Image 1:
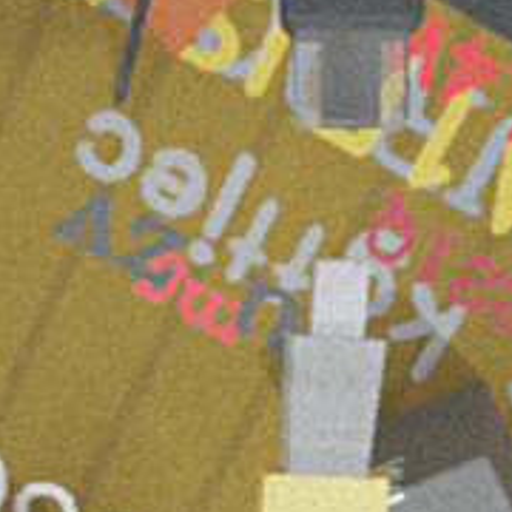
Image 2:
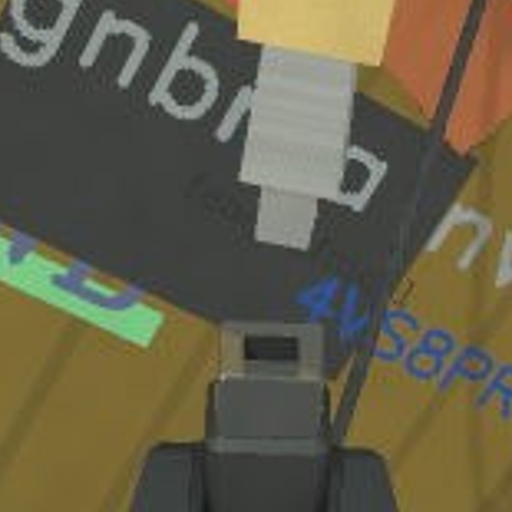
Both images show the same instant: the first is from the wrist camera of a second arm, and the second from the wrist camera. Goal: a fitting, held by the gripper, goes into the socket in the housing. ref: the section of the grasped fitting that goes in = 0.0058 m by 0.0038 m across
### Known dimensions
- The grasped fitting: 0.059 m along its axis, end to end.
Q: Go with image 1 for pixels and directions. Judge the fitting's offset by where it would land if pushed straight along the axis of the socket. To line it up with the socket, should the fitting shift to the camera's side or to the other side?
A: the camera's side

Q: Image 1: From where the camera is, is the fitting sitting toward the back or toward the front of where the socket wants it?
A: back

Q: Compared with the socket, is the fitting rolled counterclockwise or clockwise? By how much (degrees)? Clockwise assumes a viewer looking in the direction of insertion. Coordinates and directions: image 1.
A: clockwise, 9 deg

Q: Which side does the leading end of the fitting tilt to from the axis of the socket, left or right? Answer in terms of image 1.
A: right

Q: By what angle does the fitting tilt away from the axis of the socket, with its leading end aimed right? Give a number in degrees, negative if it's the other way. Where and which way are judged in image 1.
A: 5

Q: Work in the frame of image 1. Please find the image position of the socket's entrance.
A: (349, 126)

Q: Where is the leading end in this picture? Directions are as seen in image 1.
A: (340, 260)

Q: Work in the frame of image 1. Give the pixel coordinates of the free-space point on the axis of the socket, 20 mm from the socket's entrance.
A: (348, 313)

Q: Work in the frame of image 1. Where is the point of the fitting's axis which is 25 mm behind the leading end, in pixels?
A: (322, 480)

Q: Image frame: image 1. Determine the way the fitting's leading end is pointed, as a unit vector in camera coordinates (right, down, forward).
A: [0.08, -0.98, -0.20]

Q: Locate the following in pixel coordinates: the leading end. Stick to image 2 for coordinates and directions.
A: (283, 235)

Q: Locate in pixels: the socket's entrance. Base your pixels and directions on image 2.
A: (271, 348)

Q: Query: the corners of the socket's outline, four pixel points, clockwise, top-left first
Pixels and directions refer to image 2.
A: (243, 334), (299, 336), (299, 362), (242, 360)

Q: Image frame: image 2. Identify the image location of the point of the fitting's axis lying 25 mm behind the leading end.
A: (314, 26)

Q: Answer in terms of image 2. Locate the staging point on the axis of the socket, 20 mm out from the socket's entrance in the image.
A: (277, 203)

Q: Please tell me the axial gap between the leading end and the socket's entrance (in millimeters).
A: 14.3 mm

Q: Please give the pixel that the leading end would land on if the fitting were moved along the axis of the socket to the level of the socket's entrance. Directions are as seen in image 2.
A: (279, 336)

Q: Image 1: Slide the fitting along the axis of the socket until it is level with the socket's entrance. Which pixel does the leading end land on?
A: (341, 127)
